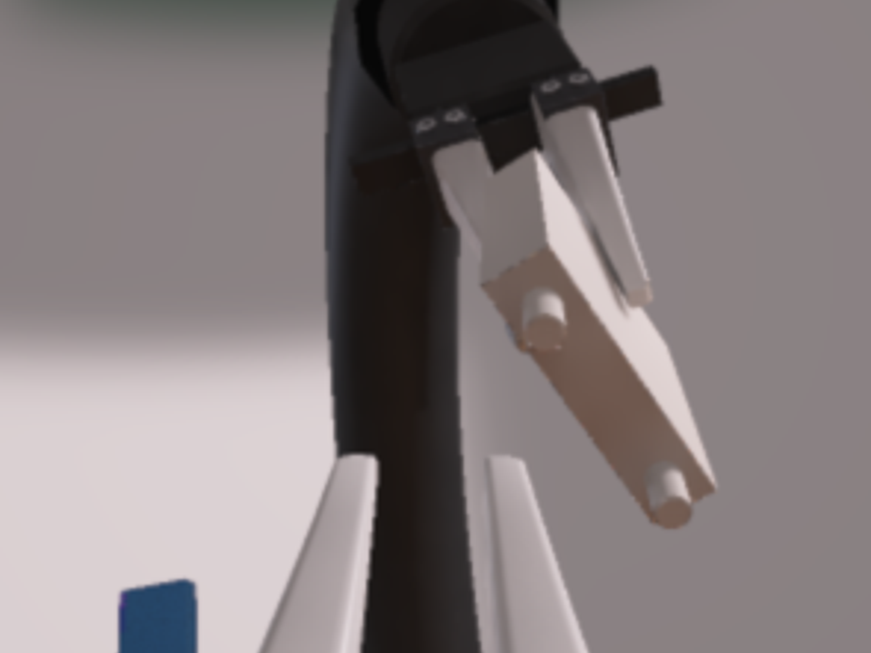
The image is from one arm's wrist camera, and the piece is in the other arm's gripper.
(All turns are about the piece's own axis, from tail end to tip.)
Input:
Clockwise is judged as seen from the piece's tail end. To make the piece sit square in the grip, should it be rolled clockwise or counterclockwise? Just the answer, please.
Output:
Counterclockwise
